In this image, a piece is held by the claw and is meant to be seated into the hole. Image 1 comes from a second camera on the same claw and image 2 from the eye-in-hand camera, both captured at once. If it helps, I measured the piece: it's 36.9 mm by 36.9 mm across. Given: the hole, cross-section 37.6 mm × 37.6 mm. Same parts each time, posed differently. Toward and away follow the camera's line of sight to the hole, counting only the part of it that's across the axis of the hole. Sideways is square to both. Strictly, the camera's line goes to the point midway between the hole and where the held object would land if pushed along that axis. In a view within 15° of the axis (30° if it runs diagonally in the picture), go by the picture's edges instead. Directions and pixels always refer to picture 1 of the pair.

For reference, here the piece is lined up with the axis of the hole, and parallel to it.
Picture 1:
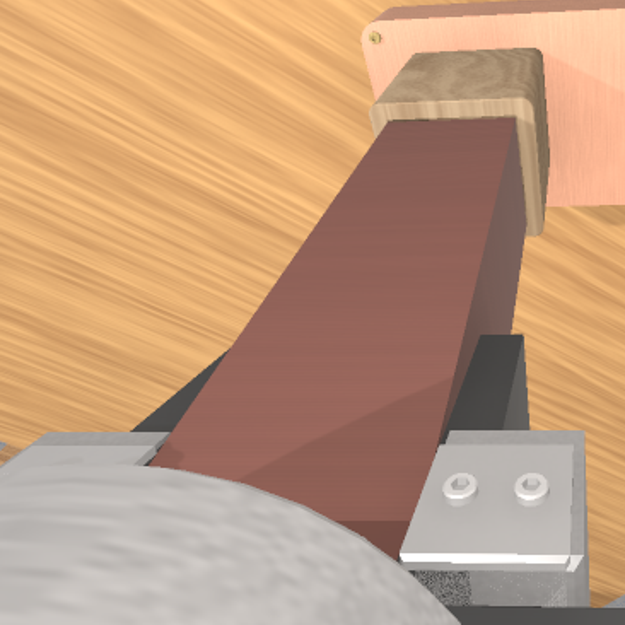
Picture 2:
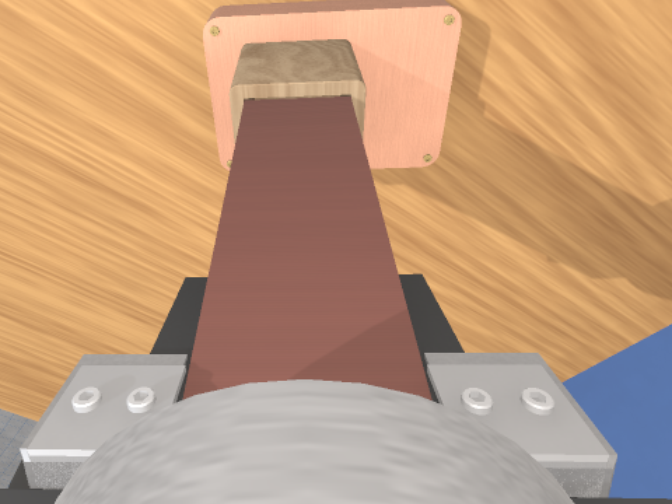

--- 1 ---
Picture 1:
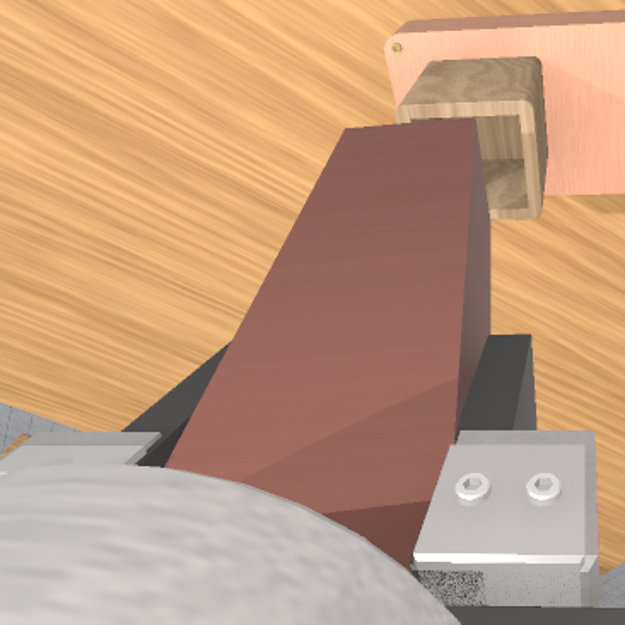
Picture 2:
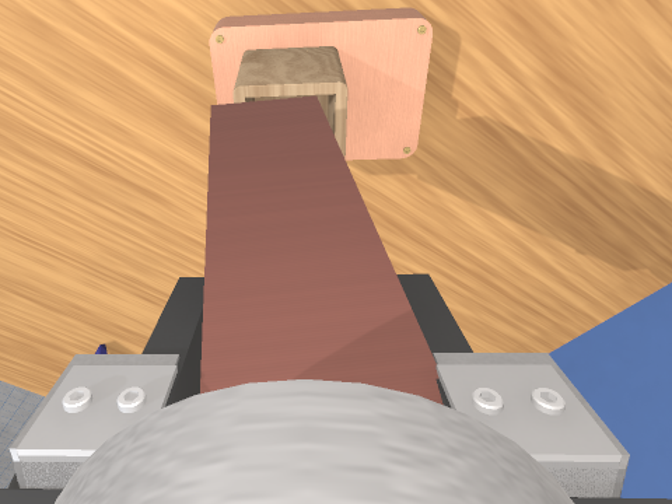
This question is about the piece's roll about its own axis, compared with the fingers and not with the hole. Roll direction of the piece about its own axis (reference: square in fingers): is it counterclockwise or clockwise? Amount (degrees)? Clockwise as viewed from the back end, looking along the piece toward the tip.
0°

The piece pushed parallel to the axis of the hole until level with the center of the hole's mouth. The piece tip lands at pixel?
(442, 136)
